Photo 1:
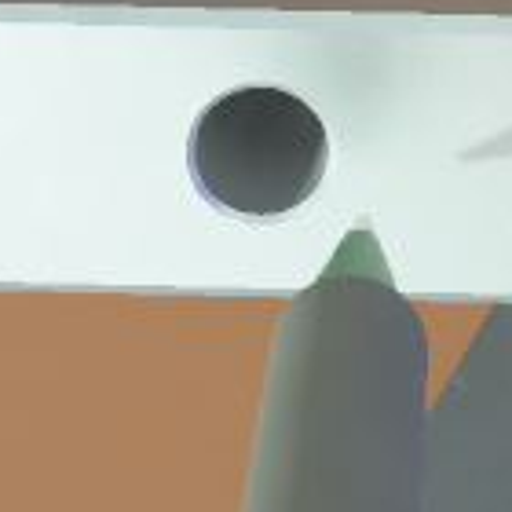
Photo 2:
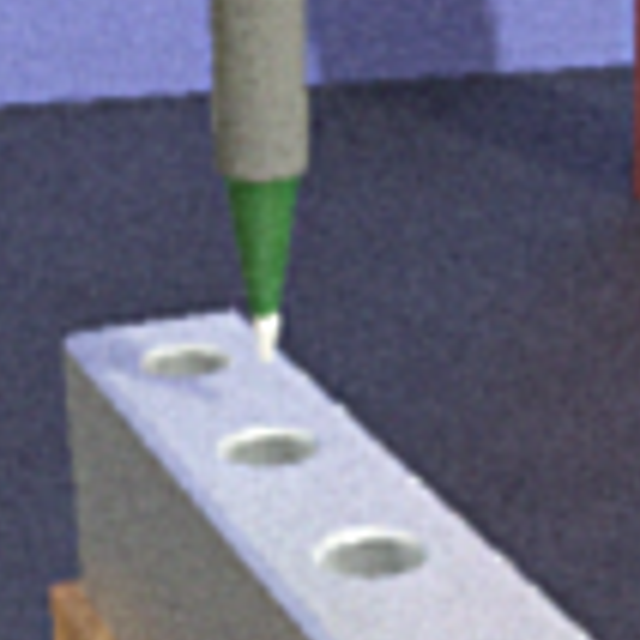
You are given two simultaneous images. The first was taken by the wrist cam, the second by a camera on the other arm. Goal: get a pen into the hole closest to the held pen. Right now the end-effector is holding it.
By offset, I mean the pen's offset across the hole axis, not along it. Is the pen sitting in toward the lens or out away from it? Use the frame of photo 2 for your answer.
out

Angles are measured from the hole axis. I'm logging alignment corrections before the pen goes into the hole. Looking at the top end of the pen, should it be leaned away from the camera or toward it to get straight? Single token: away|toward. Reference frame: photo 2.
away
